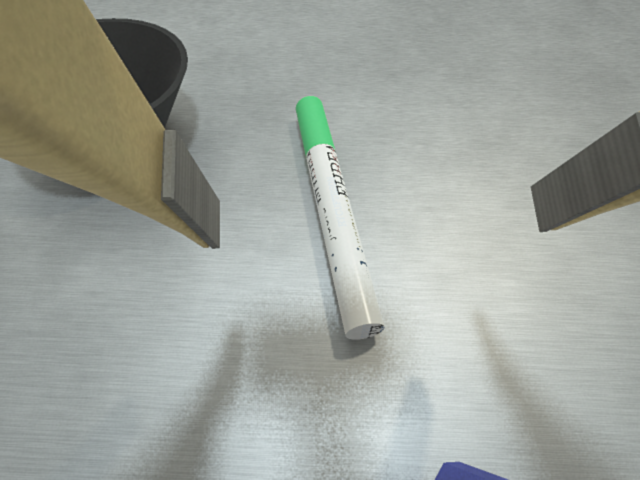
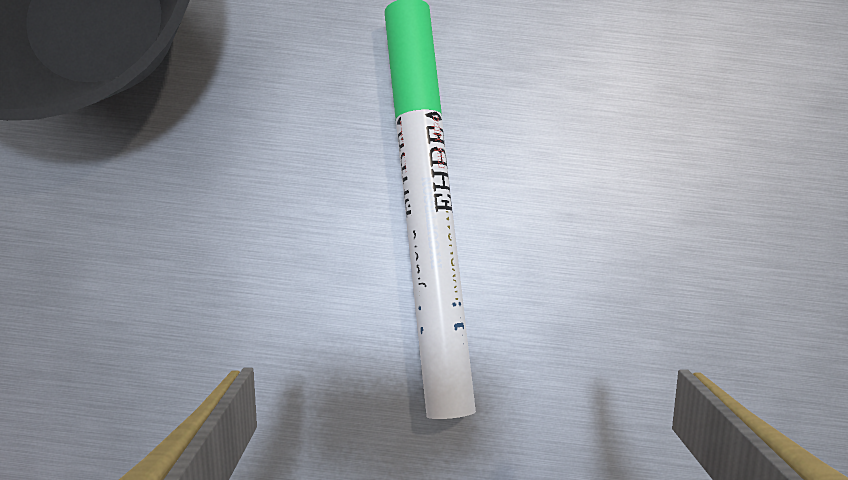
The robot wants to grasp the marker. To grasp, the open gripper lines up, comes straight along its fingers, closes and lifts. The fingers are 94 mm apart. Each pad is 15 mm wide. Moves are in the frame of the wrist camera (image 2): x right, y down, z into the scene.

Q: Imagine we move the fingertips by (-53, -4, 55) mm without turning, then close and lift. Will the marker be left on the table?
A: Yes
